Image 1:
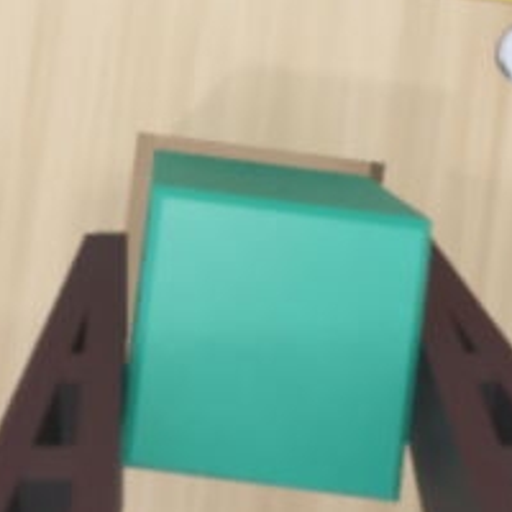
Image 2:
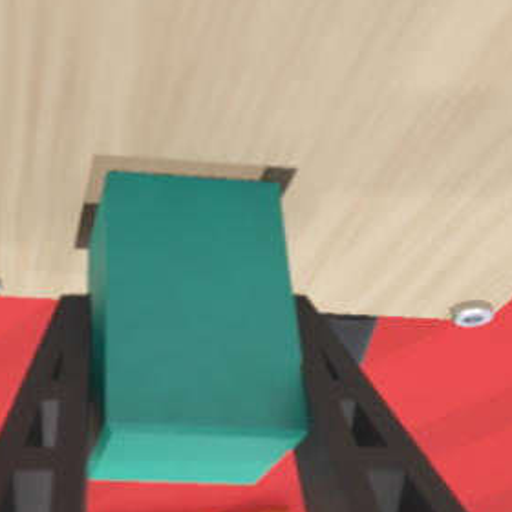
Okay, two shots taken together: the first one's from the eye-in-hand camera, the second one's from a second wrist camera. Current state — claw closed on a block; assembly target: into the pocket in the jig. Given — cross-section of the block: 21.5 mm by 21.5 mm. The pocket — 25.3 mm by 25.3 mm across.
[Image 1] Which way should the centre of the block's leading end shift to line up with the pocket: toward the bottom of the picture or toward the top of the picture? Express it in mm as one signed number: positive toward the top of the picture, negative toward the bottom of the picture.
-0.5

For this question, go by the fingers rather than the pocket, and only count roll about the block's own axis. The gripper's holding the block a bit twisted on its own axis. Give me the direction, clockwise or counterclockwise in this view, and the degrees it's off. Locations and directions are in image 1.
Clockwise, 7.3°

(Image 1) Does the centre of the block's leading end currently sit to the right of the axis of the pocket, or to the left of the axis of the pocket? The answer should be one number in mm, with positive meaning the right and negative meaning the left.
+0.1

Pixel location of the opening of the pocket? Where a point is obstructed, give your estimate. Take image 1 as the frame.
(246, 272)

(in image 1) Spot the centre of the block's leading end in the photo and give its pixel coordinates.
(246, 267)

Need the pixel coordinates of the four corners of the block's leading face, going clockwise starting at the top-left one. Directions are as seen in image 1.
(161, 156), (357, 181), (333, 380), (135, 354)

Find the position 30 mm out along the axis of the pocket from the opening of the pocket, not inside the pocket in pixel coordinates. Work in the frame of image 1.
(274, 346)

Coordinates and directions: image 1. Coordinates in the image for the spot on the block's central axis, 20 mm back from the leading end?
(264, 312)

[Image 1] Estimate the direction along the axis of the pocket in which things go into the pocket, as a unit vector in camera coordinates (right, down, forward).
[0.00, 0.04, 1.00]

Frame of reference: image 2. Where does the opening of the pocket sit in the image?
(177, 211)

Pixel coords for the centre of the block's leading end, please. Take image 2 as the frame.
(177, 214)

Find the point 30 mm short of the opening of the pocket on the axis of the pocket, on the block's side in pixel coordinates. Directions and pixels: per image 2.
(189, 445)

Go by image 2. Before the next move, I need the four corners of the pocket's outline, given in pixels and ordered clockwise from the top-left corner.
(93, 153), (299, 167), (247, 259), (73, 249)

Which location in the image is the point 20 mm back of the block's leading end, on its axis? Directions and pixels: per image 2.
(184, 361)

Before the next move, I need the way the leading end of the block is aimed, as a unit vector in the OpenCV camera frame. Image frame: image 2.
[0.00, -0.81, 0.58]

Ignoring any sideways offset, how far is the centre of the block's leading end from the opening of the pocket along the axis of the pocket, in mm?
0.2 mm

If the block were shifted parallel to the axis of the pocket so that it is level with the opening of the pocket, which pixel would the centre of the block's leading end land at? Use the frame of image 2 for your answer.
(177, 213)

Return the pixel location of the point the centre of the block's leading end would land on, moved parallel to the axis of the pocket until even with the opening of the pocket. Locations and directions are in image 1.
(246, 267)
